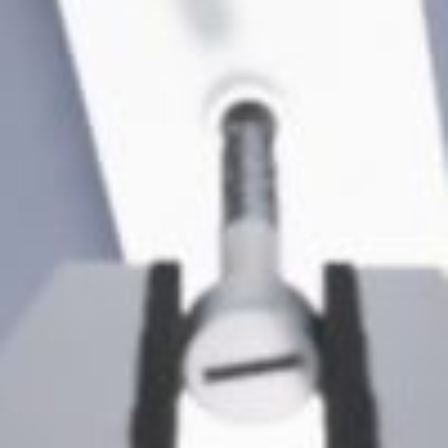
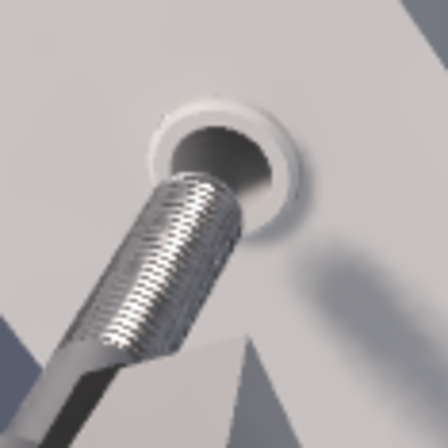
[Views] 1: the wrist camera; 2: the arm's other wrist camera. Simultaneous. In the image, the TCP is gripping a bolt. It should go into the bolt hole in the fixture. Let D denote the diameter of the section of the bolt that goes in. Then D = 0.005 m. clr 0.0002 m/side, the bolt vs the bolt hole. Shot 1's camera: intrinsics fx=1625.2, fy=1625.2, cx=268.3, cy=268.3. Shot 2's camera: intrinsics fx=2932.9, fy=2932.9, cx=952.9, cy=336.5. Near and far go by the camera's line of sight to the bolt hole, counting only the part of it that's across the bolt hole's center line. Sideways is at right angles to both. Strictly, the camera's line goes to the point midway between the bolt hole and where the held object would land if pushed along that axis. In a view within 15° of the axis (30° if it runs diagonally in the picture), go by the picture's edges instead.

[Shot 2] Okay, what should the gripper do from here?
It's lined up and straight, so guide it straight in.
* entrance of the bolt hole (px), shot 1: (248, 126)
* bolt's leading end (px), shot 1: (249, 149)
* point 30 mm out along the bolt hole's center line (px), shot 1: (252, 287)
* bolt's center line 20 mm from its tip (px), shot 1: (250, 255)
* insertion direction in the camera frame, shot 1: [-0.02, -0.46, 0.89]
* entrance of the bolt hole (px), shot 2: (221, 173)
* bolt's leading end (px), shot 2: (198, 213)
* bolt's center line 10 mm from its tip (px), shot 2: (147, 300)
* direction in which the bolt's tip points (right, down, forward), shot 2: [0.02, -0.46, 0.89]
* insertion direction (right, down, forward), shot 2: [0.02, -0.46, 0.89]
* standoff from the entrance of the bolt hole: 5.0 mm
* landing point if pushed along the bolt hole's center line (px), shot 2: (221, 173)
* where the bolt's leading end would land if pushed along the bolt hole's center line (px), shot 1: (248, 126)
